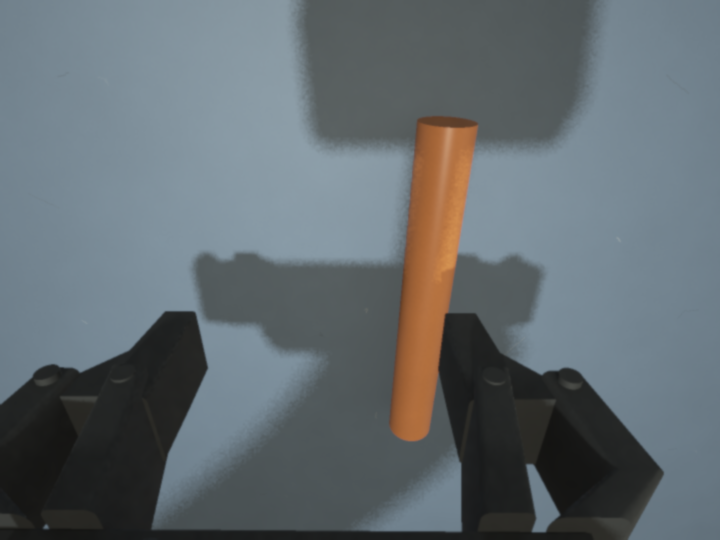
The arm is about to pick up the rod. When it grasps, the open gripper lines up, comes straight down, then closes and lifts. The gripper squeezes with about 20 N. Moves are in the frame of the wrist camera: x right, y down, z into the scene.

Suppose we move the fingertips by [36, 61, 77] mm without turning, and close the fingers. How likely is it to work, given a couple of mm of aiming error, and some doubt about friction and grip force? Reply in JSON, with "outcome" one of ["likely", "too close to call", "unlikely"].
{"outcome": "unlikely"}
